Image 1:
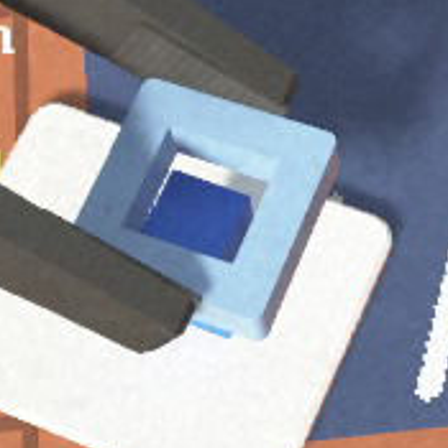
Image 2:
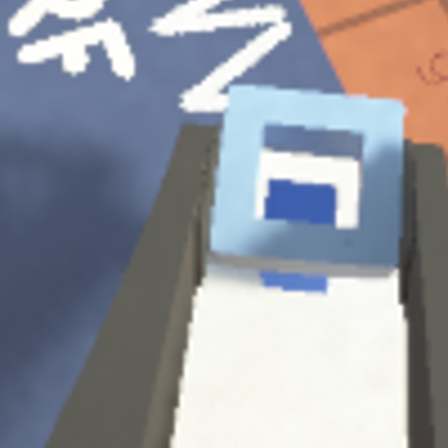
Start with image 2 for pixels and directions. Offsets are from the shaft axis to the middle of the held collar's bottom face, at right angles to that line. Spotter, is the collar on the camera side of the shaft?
No

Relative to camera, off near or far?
Far

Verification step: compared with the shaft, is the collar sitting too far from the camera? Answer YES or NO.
YES

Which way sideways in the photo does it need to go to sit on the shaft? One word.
left

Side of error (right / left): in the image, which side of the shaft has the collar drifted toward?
Right

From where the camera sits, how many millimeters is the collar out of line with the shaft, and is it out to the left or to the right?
1.0 mm, to the right
